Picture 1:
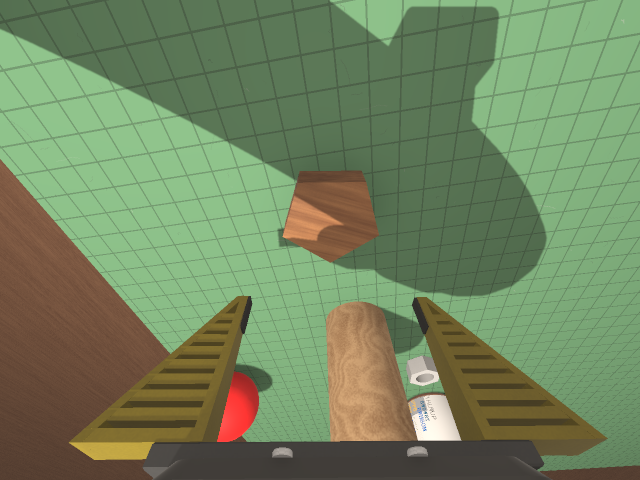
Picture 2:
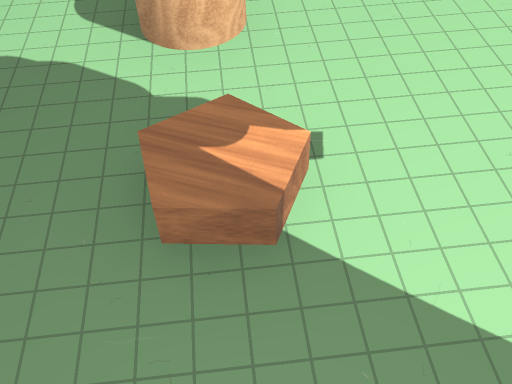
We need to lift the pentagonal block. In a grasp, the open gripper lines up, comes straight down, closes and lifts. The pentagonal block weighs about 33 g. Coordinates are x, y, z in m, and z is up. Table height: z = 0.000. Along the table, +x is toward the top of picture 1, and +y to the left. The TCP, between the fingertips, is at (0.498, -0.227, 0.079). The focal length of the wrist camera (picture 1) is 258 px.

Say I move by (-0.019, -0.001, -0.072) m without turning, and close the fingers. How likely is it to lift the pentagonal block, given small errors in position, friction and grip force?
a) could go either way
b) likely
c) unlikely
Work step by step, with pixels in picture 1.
Open fingertips: (275, 244) and (379, 245)
Their height above the table: 0.007 m
Way in: clear.
The fingers overlap it by 0.012 m from their tips.
They meet a corner or a slope.
That's too steep for friction to hold.
Answer: c
